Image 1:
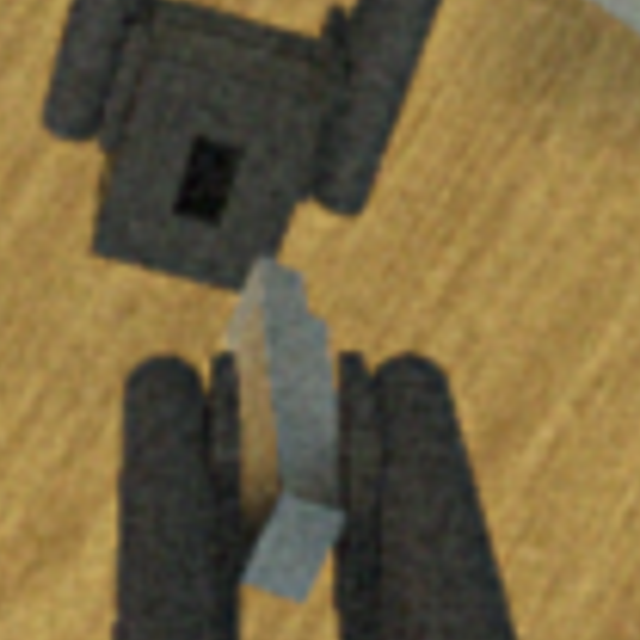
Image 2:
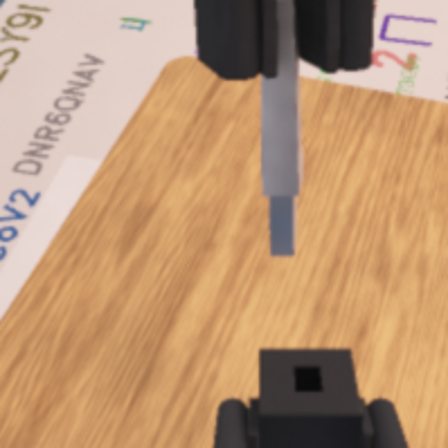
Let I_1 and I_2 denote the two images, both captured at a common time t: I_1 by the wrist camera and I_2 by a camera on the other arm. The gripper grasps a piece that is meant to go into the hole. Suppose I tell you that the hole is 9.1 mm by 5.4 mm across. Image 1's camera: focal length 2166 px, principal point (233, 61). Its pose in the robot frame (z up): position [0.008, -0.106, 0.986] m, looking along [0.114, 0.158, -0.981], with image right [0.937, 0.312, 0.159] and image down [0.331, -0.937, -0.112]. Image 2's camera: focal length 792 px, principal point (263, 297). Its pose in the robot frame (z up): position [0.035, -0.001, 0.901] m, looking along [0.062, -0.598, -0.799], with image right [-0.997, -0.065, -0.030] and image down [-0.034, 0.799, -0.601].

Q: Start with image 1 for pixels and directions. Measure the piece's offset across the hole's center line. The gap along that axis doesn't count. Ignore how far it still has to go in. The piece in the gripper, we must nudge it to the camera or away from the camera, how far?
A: To the camera, 1.4 mm.
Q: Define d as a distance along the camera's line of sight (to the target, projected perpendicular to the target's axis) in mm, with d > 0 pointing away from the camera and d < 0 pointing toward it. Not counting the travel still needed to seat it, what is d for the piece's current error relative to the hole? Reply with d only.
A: 1.4
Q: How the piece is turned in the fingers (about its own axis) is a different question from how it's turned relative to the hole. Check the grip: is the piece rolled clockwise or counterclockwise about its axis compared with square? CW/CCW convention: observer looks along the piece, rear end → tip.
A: clockwise
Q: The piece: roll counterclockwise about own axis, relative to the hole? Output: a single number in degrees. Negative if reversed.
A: -6
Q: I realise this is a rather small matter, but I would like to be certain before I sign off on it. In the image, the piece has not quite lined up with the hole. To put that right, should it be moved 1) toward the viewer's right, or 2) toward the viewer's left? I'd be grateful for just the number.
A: 2
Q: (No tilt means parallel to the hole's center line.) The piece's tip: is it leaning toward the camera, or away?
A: toward
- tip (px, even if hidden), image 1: (263, 300)
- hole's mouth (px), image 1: (207, 180)
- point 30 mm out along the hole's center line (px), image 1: (209, 293)
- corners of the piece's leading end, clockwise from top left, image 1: (259, 256), (300, 271), (267, 343), (226, 328)
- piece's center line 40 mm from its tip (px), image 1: (291, 528)
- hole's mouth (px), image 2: (308, 378)
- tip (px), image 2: (284, 248)
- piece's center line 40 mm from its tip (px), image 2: (279, 15)
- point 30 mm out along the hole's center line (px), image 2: (312, 240)
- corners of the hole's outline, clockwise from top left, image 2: (293, 365), (320, 365), (323, 391), (295, 391)
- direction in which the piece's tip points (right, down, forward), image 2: [0.03, 0.89, 0.46]
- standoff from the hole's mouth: 28.6 mm
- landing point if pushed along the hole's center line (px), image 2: (282, 379)
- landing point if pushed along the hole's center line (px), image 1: (255, 191)
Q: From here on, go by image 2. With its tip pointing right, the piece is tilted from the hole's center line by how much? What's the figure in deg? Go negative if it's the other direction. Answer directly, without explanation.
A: 2
